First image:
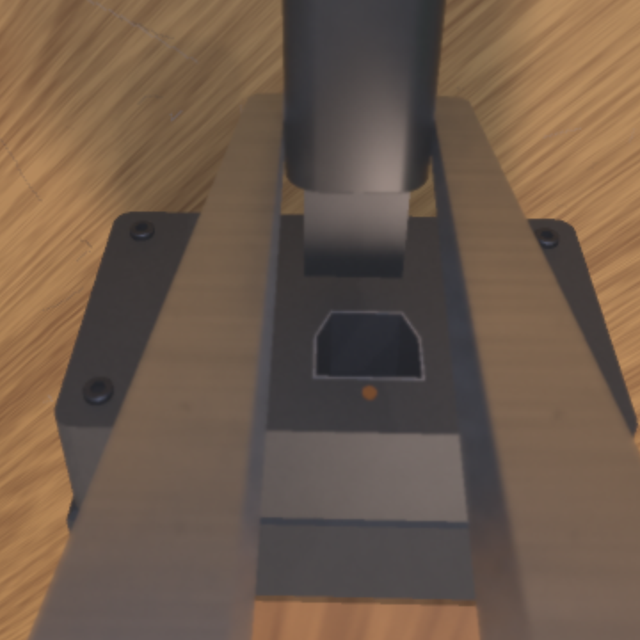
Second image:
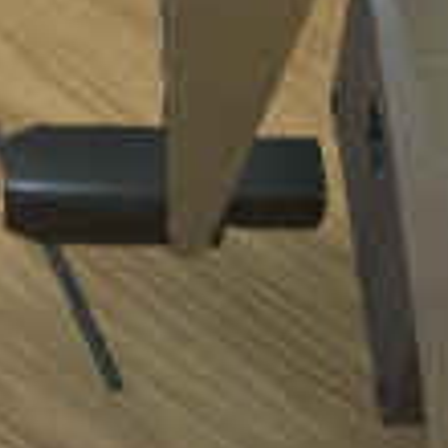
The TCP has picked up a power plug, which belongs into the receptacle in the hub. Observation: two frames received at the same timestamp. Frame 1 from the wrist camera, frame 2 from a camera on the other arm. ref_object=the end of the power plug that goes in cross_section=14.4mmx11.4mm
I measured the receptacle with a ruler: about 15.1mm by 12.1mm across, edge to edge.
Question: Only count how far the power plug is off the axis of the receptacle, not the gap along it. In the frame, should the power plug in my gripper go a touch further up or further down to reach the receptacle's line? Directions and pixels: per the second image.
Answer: up
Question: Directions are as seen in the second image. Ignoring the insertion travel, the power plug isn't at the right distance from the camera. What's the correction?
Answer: Bring it closer to the camera.
